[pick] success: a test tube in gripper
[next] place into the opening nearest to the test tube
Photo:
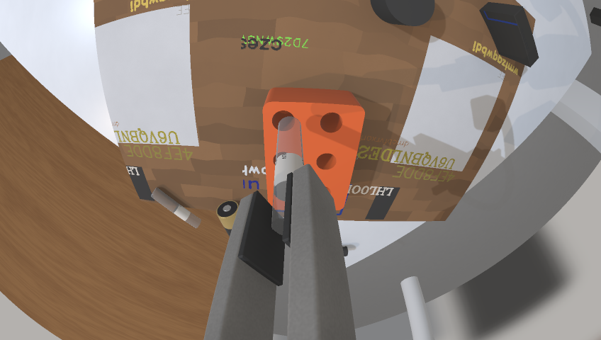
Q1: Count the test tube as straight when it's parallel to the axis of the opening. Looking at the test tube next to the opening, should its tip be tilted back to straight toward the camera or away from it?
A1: Its tip should be tilted back away from the camera.

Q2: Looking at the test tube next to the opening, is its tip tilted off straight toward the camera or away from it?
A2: Its tip is tilted off toward the camera.

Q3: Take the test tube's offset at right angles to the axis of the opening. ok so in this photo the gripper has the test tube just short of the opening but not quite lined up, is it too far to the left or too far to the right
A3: too far to the right

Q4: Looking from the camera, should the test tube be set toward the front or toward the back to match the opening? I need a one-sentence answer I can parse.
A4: It should be set toward the back.

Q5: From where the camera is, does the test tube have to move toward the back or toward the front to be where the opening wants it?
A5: back

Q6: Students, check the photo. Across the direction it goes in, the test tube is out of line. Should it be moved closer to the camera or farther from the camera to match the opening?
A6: Farther
